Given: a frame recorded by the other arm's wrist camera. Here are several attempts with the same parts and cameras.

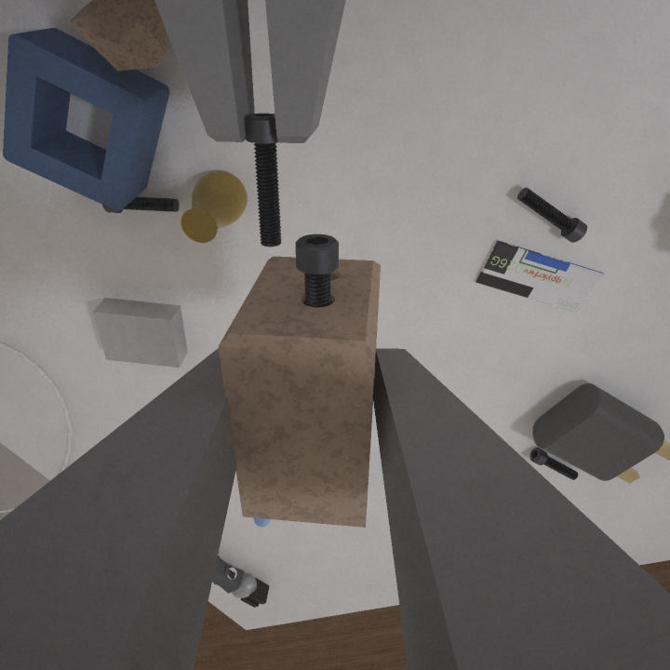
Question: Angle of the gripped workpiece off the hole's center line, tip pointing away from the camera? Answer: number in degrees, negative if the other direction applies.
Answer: 0
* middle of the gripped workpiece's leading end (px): (271, 243)
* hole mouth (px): (325, 274)

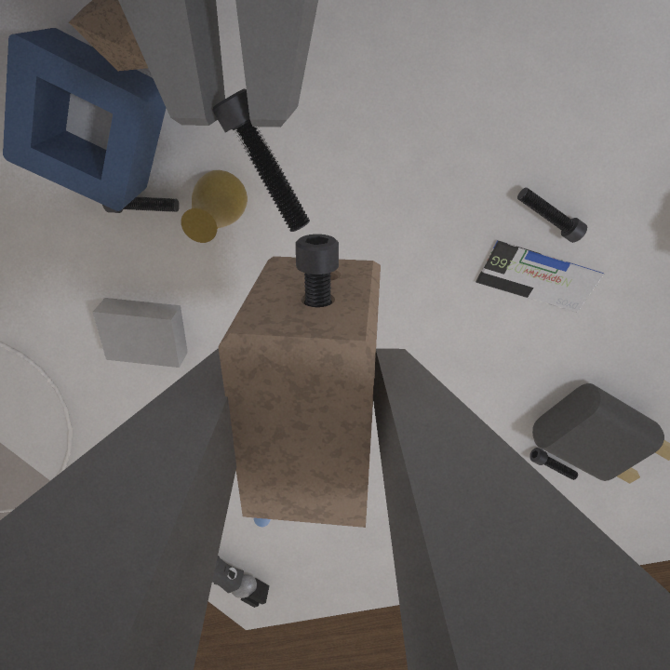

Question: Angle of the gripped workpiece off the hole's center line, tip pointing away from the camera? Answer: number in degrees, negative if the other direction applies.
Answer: -3
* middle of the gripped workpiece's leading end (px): (300, 226)
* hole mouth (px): (325, 274)

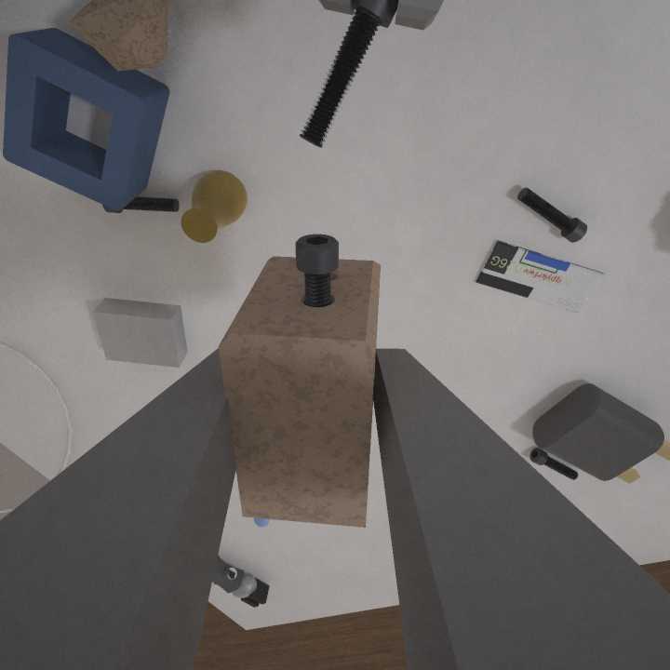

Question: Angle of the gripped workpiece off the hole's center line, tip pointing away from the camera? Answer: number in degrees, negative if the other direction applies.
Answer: -5
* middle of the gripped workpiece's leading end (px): (310, 141)
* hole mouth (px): (325, 274)

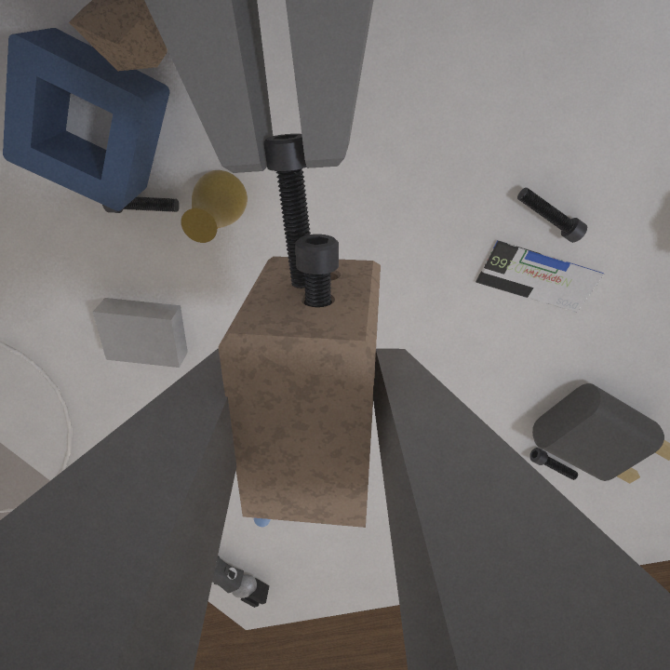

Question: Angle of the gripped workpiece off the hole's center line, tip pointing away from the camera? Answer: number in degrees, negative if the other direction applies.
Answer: -1
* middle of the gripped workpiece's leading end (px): (303, 283)
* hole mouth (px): (325, 274)
